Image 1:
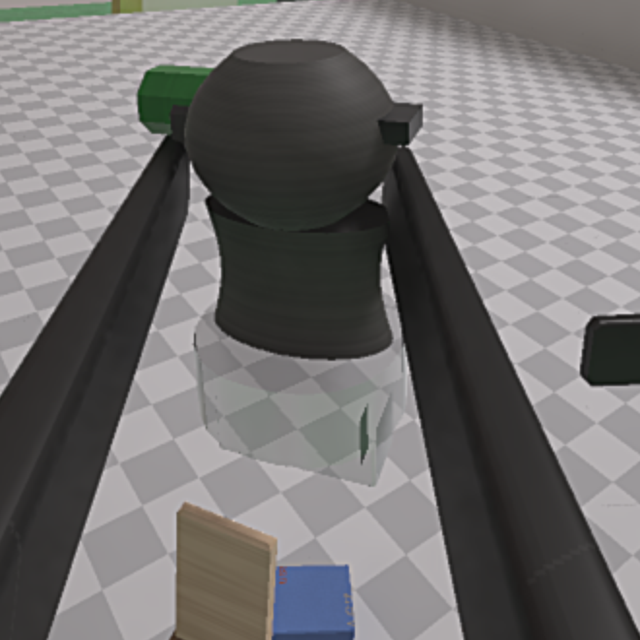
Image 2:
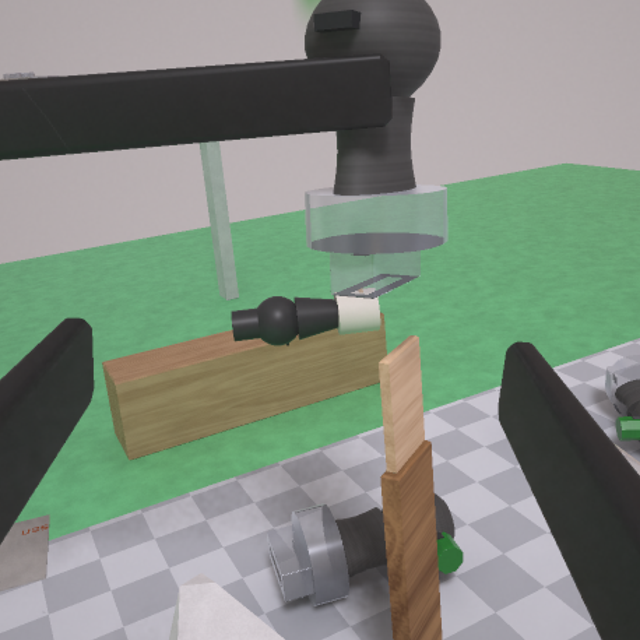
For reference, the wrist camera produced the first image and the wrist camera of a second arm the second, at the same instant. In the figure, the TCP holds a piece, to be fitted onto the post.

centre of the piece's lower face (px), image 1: (306, 443)
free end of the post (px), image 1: (226, 522)
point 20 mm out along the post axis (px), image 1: (228, 444)
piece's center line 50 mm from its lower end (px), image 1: (295, 203)
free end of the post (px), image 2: (399, 347)
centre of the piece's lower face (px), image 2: (378, 285)
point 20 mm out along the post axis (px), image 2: (395, 283)
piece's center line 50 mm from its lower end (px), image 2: (374, 96)
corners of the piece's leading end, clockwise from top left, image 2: (329, 295), (381, 273), (421, 276), (374, 299)
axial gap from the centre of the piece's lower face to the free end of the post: 24.3 mm
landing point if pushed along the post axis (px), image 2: (384, 367)
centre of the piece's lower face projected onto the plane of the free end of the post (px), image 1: (299, 540)

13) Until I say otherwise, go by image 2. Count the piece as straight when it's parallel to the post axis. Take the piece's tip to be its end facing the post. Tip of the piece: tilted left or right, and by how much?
Left by 2.8°

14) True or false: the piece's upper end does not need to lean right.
true

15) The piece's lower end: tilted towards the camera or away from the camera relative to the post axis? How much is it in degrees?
towards, 5.2°

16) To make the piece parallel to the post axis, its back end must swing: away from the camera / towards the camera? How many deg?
towards, 5.2°

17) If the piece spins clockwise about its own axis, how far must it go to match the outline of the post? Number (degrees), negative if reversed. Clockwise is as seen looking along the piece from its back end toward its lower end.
1.3

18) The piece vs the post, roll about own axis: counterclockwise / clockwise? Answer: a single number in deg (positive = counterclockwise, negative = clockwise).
1.3

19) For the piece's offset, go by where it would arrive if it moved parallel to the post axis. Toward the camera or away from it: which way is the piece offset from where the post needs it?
Toward

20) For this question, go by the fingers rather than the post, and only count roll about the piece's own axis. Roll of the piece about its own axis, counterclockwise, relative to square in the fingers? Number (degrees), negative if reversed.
-21.6
